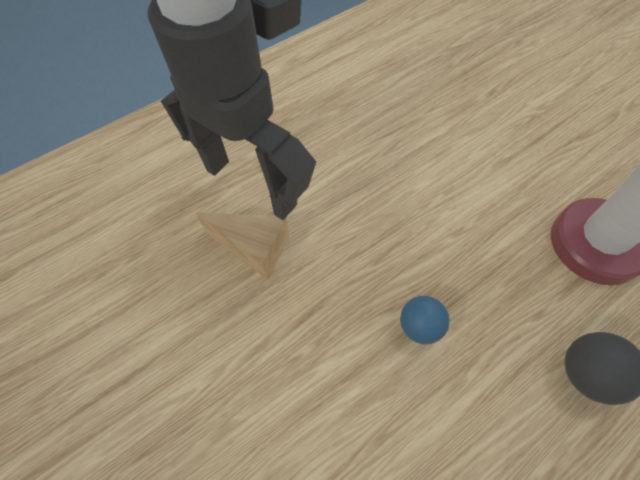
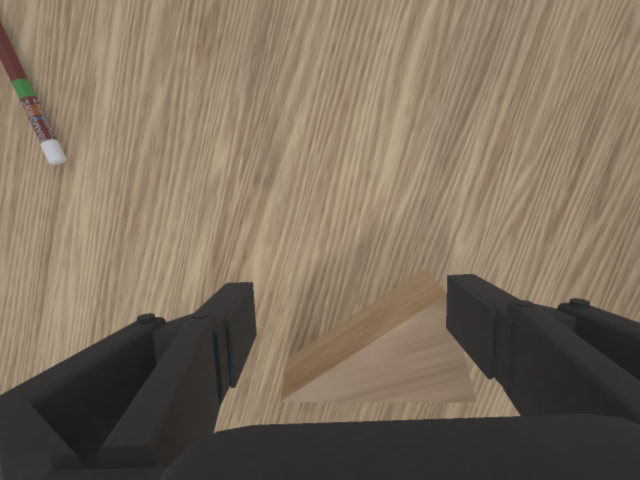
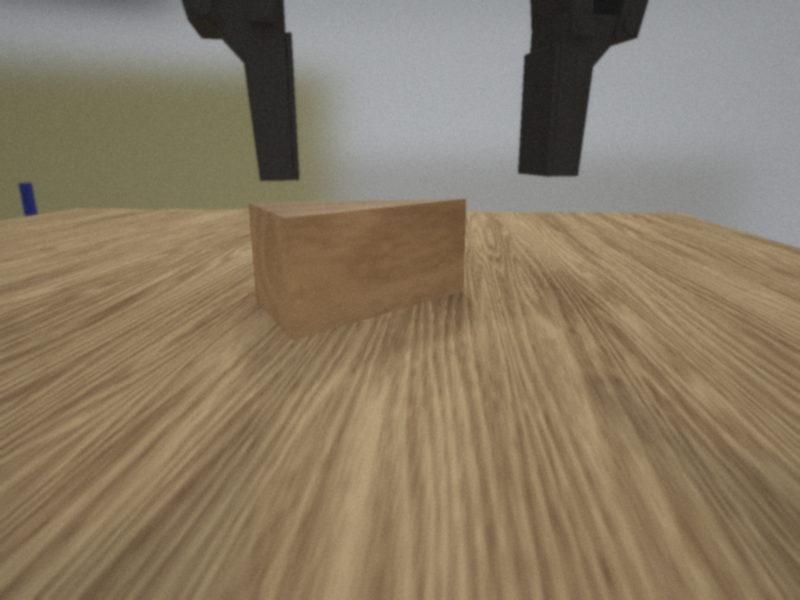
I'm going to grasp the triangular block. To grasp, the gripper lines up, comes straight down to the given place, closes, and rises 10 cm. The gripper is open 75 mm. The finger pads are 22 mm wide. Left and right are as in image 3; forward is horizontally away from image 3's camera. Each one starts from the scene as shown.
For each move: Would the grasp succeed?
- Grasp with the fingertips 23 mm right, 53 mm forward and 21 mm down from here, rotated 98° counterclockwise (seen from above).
Yes
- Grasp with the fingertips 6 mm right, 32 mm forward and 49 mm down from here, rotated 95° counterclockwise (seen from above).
Yes
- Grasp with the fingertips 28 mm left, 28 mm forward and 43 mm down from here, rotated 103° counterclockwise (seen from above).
Yes
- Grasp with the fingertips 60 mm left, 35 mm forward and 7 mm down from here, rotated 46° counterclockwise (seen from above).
No
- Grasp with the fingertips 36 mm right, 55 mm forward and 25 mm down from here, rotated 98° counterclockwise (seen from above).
No
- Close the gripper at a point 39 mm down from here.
No
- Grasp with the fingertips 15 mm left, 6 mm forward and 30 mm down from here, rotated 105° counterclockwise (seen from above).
No
